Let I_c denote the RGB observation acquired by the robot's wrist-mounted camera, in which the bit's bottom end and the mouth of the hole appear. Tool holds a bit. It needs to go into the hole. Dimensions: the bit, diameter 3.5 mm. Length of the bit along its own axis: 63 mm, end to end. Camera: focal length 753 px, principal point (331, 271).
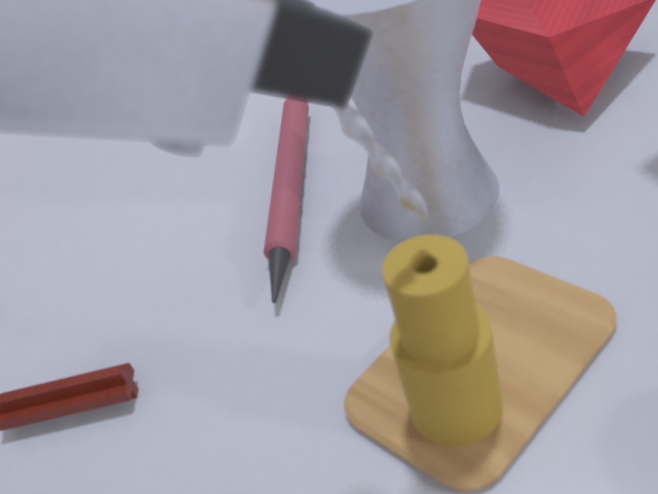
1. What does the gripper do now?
Tilt the bit's upper end 17° right and 11° to the far side, pivoting on its lower end. Shift the bit 1.2 mm left and 3.6 mm to the near side. Then slide it straight in.
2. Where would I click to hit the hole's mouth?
(424, 263)
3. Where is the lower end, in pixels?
(421, 213)
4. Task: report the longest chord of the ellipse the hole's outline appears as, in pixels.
26
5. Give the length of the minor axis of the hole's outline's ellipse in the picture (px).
18
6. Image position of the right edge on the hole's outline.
(437, 261)
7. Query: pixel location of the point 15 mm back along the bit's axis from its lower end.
(377, 156)
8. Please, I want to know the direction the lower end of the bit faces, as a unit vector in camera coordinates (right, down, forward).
[0.50, 0.48, 0.72]
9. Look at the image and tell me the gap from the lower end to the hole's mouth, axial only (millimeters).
7.2
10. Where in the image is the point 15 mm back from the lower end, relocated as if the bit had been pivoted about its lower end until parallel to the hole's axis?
(404, 133)
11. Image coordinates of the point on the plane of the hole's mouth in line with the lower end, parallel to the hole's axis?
(428, 247)
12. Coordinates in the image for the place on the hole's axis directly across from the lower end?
(416, 230)
